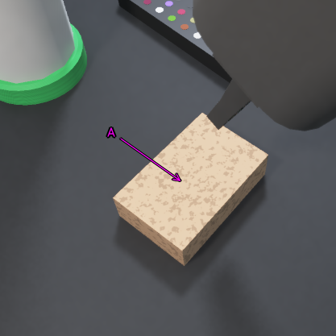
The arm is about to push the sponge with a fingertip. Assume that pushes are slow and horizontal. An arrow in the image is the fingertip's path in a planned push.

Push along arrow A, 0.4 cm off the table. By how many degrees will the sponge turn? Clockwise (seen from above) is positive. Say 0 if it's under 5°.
0
